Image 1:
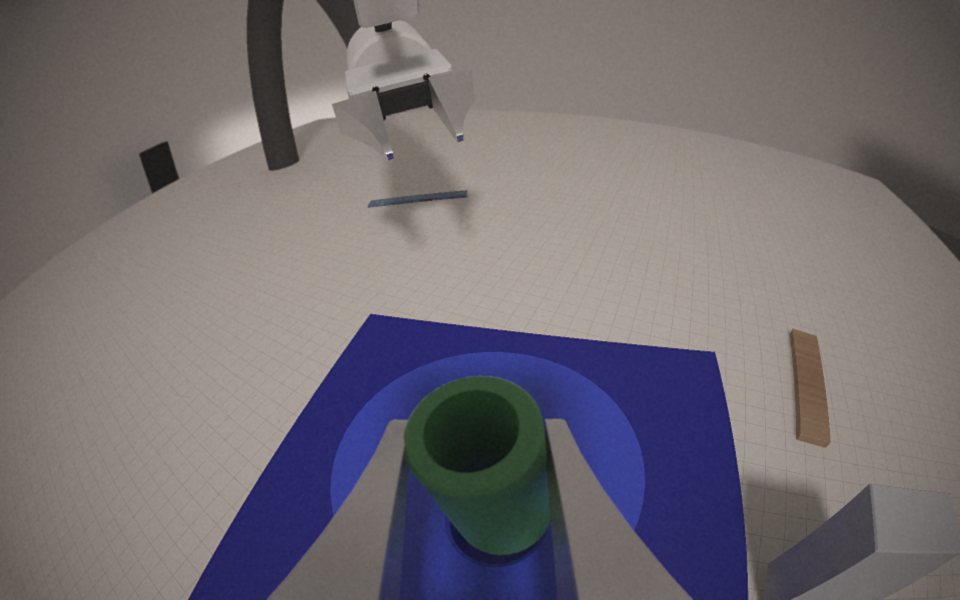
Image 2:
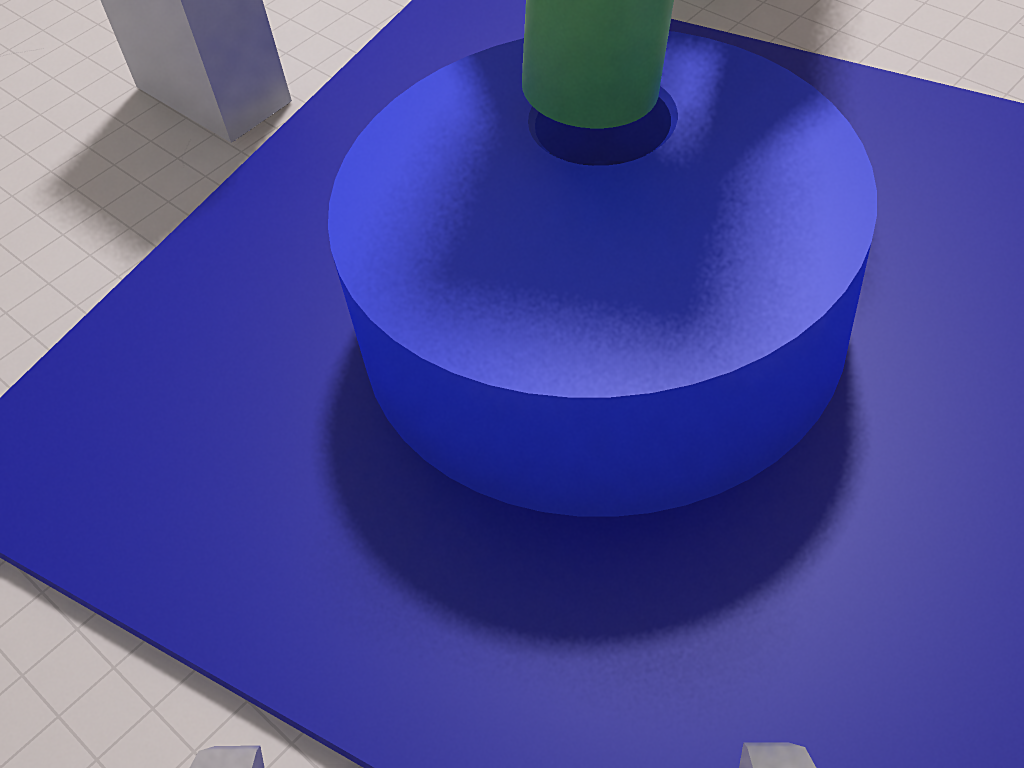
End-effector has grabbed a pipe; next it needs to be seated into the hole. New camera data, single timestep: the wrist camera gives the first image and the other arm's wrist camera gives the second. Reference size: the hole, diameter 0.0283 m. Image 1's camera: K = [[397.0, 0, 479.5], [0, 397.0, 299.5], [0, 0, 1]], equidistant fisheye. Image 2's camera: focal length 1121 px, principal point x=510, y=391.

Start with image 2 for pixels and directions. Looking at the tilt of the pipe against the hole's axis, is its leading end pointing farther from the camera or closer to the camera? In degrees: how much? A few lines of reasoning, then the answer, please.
Leading end at x=590, y=86
10 mm back along its center line: x=594, y=42
If it were straight, that would be at x=588, y=43
The difference has a component of 0.8 px farther from the camera
At about 3.01 px/mm, that's 0.8 / 3.01 = 0.3 mm
Its tail end leans asin(0.3 / 10) = 2° that way, so its leading end points closer to the camera
So: Closer, 2°
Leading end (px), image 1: x=503, y=509
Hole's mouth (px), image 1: x=496, y=519
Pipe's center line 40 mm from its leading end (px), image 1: x=476, y=443
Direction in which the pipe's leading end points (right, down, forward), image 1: [0.18, 0.76, 0.63]
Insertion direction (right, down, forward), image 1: [0.07, 0.80, 0.59]
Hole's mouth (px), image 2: x=602, y=116
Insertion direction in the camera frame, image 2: [0.09, 0.62, 0.78]
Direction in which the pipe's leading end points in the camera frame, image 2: [-0.04, 0.64, 0.76]
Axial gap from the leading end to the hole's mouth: 7.5 mm
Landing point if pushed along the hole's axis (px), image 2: x=591, y=116
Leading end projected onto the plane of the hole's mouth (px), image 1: x=503, y=518

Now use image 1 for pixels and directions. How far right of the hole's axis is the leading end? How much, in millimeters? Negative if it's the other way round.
2.3

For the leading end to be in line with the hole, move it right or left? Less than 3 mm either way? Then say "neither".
neither
